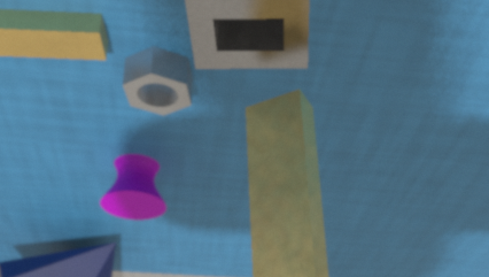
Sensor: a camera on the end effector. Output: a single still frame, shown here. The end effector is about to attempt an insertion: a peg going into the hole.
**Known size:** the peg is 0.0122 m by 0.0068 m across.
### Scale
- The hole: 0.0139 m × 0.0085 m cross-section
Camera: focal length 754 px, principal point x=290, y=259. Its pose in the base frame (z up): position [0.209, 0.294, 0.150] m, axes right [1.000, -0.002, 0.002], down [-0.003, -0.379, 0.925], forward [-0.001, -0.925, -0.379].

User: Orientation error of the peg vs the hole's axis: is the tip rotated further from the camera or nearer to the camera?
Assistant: Nearer
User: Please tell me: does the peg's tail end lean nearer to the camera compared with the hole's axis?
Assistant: No
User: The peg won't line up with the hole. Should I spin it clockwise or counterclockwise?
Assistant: Spin it 24.4° clockwise.
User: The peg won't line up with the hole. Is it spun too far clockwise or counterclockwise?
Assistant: It's spun 24.4° too far counterclockwise.
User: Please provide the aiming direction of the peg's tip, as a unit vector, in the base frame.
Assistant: [-0.06, -0.07, -1.00]
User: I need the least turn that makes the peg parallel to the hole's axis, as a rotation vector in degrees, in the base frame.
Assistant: [-4, -3, 0]
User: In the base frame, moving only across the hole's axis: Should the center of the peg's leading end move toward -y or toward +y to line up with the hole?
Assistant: +y
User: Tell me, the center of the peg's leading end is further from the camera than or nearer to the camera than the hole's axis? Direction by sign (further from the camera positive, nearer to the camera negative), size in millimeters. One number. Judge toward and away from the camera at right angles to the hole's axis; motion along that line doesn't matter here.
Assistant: 10.5
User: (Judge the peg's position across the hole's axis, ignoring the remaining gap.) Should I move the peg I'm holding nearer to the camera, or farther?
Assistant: I should move it nearer.
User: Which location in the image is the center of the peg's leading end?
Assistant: x=279, y=107
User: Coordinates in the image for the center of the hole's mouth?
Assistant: x=249, y=35
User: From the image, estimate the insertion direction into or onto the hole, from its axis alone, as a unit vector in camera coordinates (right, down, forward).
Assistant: [0.00, -0.86, 0.51]
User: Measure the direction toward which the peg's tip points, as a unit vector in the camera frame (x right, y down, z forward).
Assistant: [-0.06, -0.89, 0.45]
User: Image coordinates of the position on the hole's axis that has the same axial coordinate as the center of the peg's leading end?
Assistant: x=248, y=69
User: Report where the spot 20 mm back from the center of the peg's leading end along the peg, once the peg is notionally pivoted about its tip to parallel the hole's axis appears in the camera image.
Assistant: x=278, y=186
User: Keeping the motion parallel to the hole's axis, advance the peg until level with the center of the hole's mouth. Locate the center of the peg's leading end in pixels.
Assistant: x=279, y=74
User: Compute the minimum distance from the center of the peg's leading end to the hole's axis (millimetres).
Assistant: 12.3 mm
